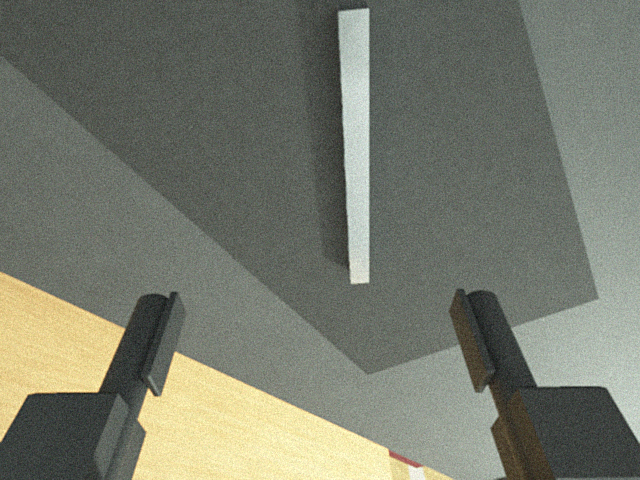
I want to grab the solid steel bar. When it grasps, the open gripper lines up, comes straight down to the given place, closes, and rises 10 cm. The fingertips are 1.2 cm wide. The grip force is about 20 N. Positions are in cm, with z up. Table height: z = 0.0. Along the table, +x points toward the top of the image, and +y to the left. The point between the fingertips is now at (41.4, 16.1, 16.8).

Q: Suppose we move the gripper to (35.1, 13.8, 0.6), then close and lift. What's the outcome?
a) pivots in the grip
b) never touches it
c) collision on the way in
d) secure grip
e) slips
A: d

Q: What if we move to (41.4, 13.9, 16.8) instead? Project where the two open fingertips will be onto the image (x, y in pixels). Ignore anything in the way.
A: (249, 301) and (518, 298)

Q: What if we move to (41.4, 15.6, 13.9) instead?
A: (214, 245) and (446, 243)

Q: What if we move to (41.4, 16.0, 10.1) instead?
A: (221, 190) and (416, 188)

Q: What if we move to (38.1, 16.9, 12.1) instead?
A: (207, 270) and (395, 269)
